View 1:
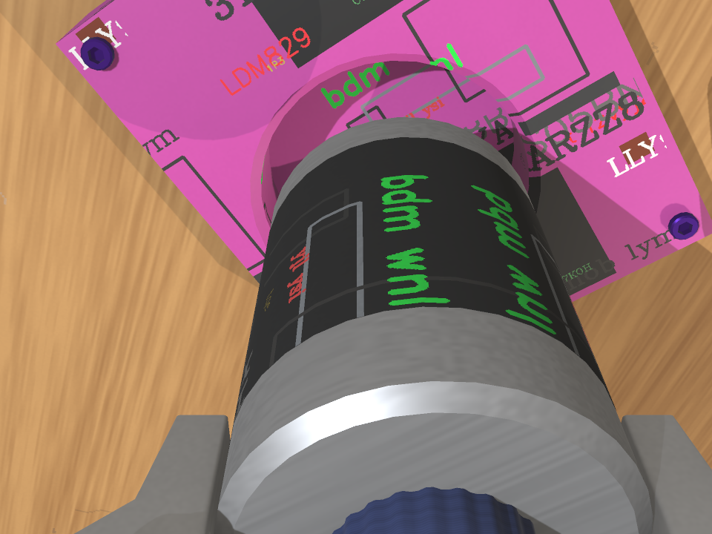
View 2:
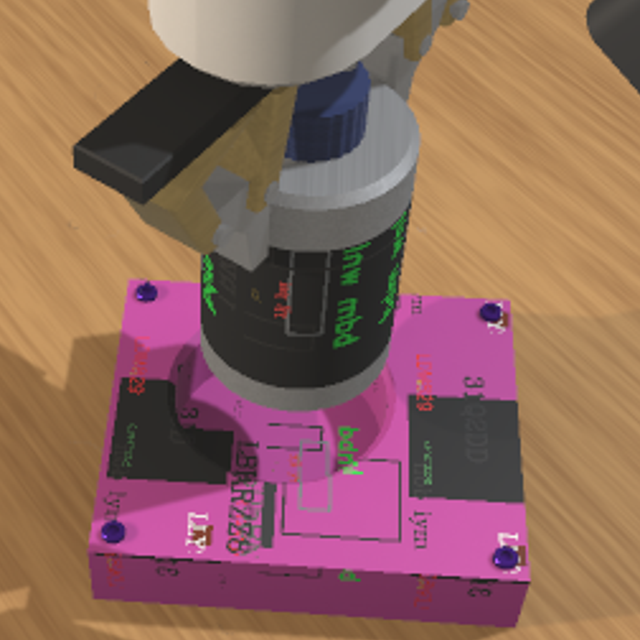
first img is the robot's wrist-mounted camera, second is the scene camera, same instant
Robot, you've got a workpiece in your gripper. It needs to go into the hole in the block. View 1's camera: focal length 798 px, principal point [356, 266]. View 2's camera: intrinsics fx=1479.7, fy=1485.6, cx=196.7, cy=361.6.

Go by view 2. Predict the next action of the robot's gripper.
It's lined up and straight, so push it straight in.

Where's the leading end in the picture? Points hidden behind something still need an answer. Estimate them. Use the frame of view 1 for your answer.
[401, 235]

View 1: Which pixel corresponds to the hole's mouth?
[395, 196]

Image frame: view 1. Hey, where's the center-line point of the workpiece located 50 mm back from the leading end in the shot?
[420, 432]

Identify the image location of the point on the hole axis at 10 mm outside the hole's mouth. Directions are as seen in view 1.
[397, 220]

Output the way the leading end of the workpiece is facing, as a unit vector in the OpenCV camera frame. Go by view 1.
[0.00, -0.53, 0.85]

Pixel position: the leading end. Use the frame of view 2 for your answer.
[294, 341]

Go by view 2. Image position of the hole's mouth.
[281, 390]

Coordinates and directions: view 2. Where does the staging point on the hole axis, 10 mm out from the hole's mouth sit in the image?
[282, 365]

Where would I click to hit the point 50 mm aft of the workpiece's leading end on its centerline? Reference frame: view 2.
[305, 193]

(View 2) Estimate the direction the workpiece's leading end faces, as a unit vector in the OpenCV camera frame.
[0.00, 0.64, 0.77]

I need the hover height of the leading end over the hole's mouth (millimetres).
21.3 mm

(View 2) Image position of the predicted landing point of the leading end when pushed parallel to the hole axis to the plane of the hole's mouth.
[290, 396]

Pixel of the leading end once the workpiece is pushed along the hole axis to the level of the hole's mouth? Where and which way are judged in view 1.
[395, 183]
